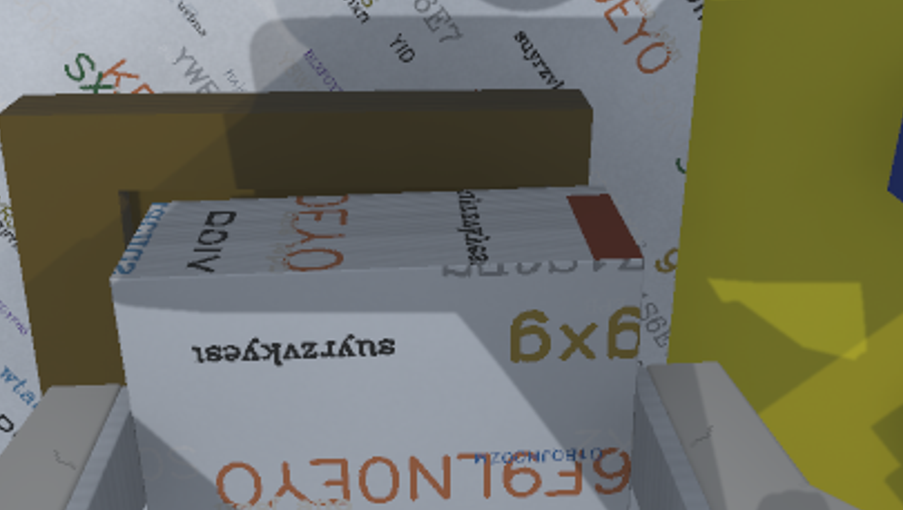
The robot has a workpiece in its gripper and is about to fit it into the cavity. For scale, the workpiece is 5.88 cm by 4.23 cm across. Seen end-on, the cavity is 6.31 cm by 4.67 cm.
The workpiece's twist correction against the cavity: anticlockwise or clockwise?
The twist correction is clockwise.

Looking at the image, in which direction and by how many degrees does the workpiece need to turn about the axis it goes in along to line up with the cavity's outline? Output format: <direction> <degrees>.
clockwise 2

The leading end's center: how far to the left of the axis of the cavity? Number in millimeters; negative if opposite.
-6.7

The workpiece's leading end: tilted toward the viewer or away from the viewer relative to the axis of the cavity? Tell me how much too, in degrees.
Toward, 1 degree

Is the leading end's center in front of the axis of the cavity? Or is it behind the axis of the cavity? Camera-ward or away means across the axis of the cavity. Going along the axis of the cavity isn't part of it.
In front

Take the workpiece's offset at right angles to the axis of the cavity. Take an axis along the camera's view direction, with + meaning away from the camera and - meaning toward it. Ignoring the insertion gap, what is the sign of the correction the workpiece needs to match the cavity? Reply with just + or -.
+

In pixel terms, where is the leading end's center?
[385, 333]

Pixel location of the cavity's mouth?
[339, 327]

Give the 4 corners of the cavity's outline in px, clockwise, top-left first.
[118, 190], [550, 185], [537, 450], [149, 455]

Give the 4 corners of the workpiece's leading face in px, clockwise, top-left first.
[153, 202], [603, 184], [592, 451], [190, 466]

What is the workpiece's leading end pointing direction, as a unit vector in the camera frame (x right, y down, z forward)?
[-0.02, -0.35, 0.94]

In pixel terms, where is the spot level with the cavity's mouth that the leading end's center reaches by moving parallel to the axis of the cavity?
[385, 285]

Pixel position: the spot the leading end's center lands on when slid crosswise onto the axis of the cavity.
[334, 378]
